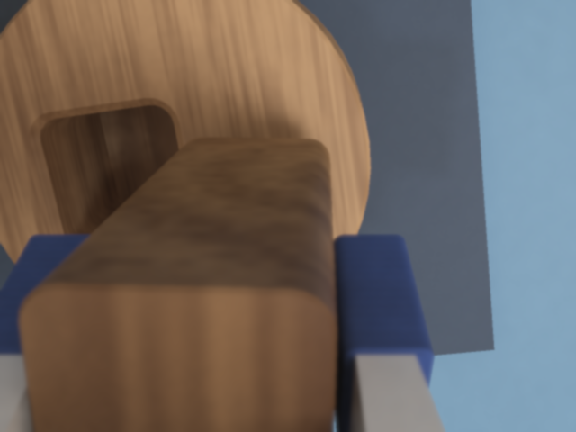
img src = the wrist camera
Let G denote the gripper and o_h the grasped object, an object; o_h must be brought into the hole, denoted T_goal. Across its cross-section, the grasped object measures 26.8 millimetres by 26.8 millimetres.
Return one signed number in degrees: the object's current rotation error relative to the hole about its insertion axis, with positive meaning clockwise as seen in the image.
9
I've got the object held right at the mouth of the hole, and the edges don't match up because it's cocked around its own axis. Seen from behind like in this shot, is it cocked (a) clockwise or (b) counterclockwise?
a
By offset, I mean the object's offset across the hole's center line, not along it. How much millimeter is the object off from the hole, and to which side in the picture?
30 mm to the right
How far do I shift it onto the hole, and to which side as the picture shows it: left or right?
30 mm to the left
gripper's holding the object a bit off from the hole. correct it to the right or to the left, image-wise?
to the left
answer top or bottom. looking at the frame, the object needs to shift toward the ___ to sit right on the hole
top
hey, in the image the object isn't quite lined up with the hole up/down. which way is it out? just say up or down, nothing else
down
